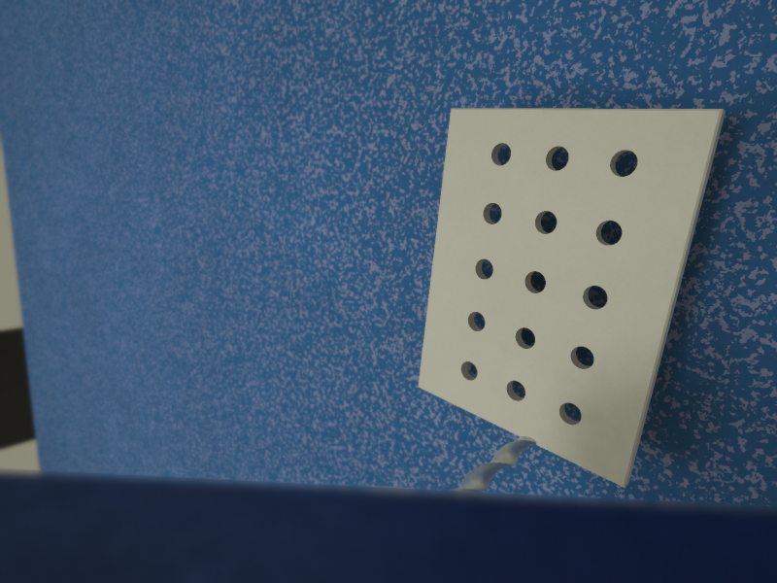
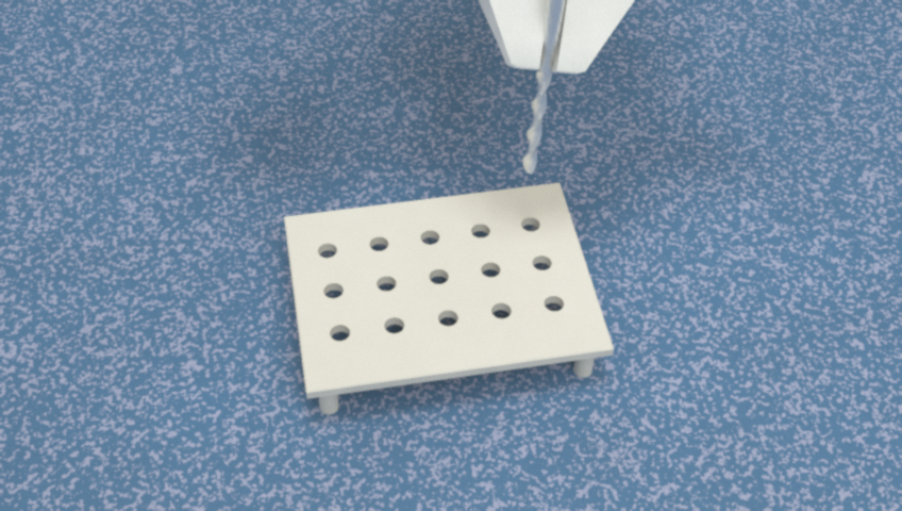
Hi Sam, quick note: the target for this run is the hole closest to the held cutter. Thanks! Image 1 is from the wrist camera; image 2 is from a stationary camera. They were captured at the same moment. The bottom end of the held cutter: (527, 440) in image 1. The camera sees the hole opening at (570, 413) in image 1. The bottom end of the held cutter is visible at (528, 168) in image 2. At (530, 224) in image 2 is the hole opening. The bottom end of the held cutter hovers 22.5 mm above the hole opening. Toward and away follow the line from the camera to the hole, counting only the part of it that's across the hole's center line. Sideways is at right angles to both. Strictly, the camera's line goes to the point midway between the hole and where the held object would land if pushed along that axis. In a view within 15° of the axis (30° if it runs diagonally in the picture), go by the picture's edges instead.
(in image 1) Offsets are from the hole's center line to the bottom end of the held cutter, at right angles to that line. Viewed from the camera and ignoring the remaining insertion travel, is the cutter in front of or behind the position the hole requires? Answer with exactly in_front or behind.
in_front
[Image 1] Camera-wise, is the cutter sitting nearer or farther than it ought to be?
nearer
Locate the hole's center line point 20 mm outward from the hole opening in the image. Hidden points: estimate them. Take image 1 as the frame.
(530, 444)
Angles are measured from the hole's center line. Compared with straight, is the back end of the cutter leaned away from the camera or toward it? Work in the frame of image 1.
Away from the camera
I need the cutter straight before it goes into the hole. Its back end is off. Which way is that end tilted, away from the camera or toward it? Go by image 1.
Away from the camera.
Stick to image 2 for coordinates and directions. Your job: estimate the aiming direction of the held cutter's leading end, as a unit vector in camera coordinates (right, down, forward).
[-0.07, 0.65, 0.76]
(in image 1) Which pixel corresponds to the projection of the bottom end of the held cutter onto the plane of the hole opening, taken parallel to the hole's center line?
(572, 406)
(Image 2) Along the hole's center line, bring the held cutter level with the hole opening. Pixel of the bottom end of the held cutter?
(523, 224)
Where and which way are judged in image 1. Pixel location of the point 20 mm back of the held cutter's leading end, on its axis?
(470, 486)
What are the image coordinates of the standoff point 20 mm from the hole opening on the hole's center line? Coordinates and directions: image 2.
(534, 175)
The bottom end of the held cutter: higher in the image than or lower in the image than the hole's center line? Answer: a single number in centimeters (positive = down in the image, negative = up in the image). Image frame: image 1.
-0.1
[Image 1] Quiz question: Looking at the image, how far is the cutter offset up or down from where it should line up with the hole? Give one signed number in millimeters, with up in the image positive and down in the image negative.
+1 mm
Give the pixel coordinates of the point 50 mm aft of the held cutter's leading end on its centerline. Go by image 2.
(552, 22)
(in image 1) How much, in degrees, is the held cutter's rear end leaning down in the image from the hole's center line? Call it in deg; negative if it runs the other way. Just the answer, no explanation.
1
